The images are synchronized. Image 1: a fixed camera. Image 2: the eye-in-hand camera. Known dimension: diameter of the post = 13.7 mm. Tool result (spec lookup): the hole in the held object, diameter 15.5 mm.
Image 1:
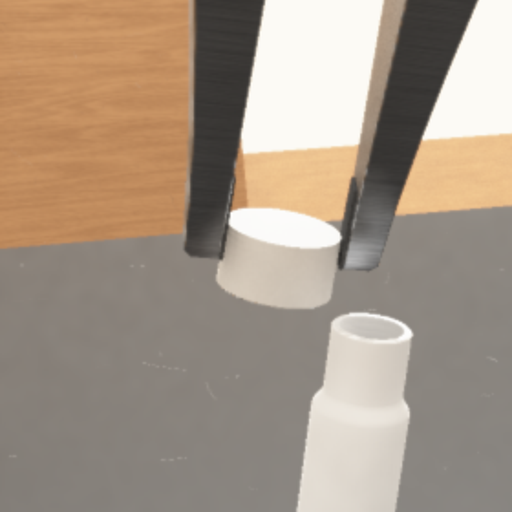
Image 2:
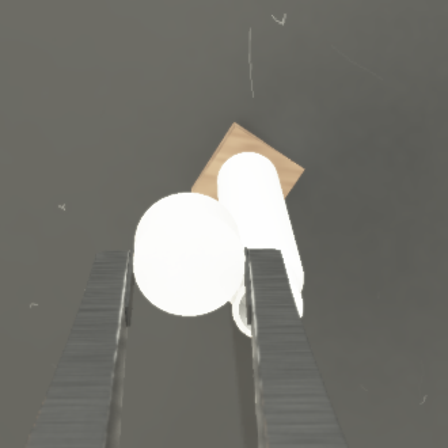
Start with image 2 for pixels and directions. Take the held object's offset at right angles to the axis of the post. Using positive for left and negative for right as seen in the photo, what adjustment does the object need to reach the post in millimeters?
-14.4 mm
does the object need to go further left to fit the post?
no
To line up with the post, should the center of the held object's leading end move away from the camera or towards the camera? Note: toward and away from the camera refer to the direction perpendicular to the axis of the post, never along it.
away
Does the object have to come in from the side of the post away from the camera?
No
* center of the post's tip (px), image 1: [372, 327]
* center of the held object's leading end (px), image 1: [273, 288]
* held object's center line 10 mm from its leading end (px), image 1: [282, 234]
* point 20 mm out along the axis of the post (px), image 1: [387, 217]
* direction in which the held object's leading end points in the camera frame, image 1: [-0.23, 0.91, 0.34]
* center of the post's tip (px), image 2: [267, 309]
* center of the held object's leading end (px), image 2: [187, 242]
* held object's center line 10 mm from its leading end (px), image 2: [189, 261]
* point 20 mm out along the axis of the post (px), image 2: [275, 356]
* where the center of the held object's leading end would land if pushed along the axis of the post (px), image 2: [187, 241]
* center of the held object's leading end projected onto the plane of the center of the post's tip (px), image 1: [273, 291]
